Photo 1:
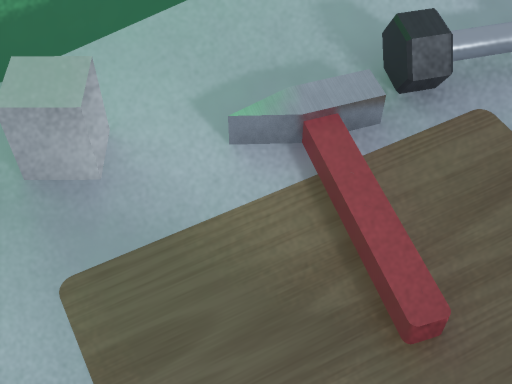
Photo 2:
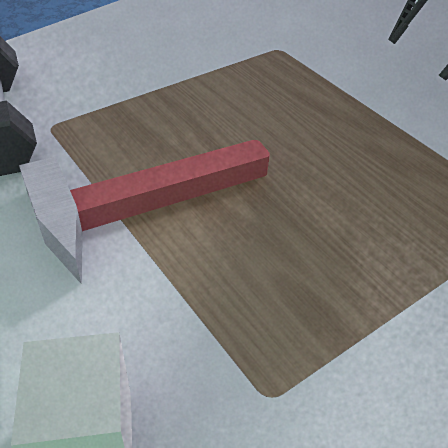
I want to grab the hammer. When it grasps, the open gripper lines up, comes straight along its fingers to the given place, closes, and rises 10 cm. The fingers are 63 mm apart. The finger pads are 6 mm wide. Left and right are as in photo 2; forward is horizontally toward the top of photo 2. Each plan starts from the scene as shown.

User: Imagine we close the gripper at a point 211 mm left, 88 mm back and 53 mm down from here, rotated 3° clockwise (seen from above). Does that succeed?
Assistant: No

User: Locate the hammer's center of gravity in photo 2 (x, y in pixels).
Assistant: (66, 207)

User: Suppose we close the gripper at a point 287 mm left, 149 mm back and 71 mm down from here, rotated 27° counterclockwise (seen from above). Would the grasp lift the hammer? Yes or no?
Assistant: No
